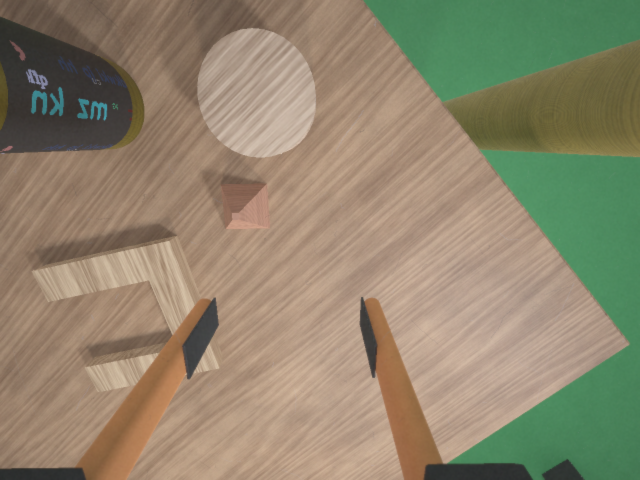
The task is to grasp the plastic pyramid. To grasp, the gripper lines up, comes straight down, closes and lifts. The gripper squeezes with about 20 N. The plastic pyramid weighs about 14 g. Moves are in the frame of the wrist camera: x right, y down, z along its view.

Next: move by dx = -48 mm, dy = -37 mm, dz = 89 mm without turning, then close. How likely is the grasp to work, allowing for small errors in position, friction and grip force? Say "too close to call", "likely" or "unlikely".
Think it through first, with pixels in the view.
Open fingertips: (190, 223) and (269, 223)
Their height above the table: 38 mm
Way in: clear.
Between the pads: nothing. They close 6 mm short of it.
Answer: unlikely

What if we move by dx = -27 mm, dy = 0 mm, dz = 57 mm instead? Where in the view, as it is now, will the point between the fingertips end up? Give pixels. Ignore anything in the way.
(251, 287)

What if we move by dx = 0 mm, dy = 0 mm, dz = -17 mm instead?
(283, 323)

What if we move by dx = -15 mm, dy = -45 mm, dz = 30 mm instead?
(262, 199)

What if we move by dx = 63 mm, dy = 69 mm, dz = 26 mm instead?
(434, 450)
